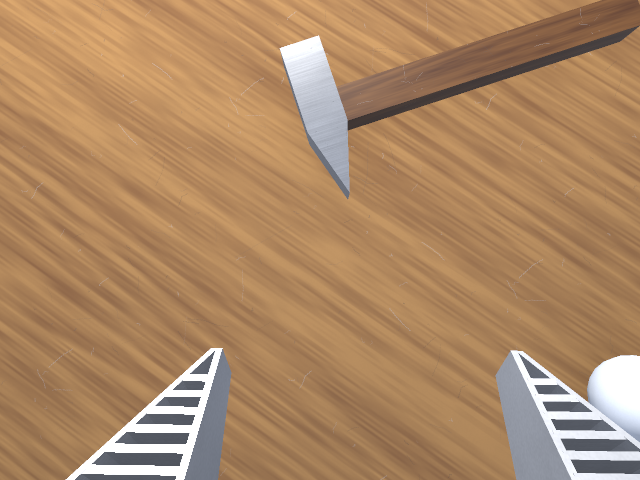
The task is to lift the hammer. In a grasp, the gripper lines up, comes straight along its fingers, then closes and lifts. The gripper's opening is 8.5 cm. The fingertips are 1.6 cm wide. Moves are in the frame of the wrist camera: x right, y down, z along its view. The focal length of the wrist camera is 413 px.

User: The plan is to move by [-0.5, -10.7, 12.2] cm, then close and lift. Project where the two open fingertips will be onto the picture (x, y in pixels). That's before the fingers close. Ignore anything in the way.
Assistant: [264, 125] and [405, 124]

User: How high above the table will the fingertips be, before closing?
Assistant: 1.7 cm

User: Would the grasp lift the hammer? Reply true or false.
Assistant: true
